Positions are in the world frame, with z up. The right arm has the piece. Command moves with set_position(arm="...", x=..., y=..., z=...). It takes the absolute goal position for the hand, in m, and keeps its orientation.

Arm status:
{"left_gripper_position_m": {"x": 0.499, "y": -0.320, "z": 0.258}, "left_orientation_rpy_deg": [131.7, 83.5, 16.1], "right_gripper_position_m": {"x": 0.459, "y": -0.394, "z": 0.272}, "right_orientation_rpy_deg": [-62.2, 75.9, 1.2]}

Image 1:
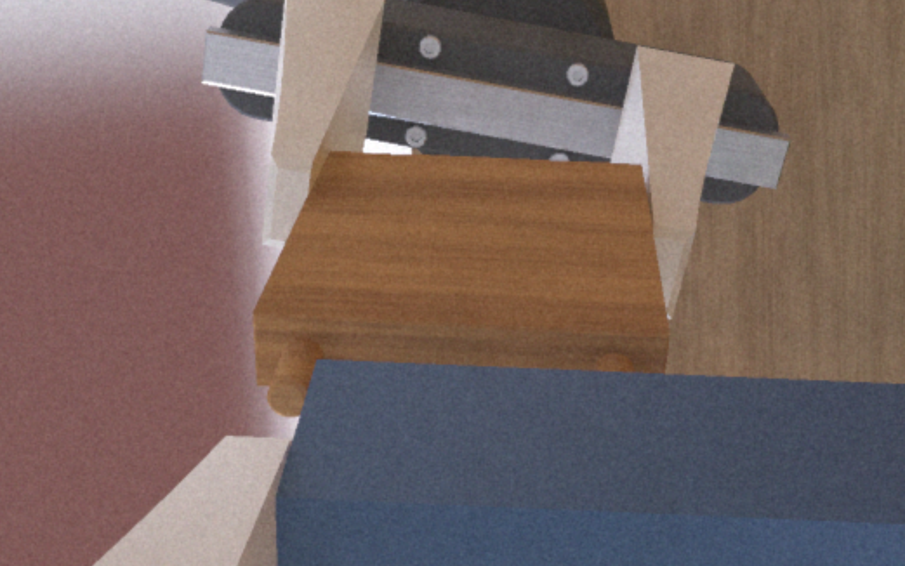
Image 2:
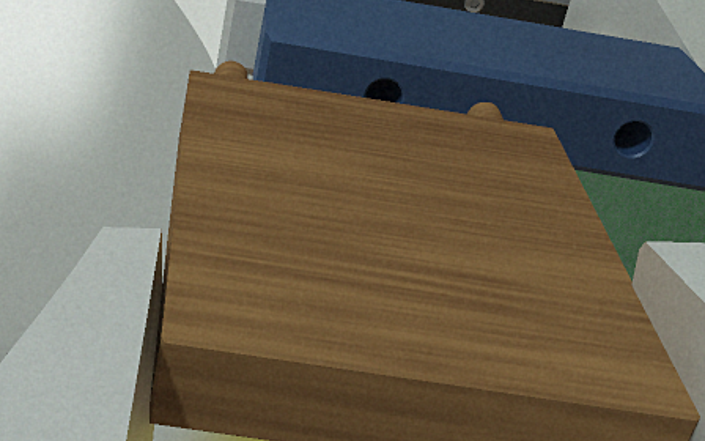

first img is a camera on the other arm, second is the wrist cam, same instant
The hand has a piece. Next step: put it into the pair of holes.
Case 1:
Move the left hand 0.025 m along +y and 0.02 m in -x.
set_position(arm="left", x=0.479, y=-0.295, z=0.258)
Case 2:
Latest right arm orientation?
[-62.2, 75.9, 1.2]
